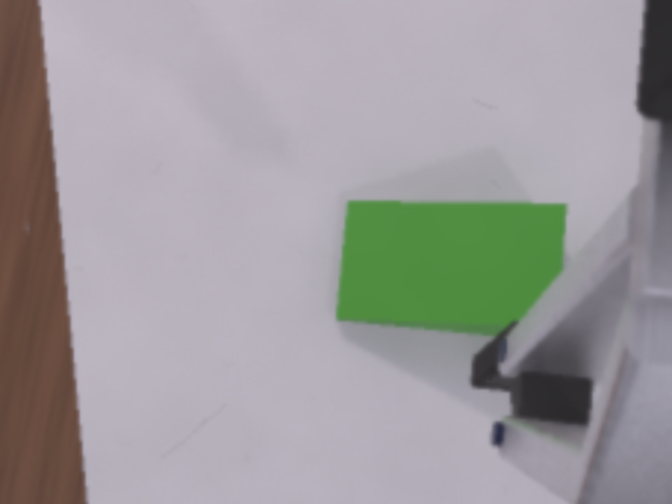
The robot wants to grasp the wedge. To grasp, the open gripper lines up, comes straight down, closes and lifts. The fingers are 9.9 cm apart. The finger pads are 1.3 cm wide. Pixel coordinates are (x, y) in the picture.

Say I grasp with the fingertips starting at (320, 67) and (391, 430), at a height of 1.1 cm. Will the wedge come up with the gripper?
No
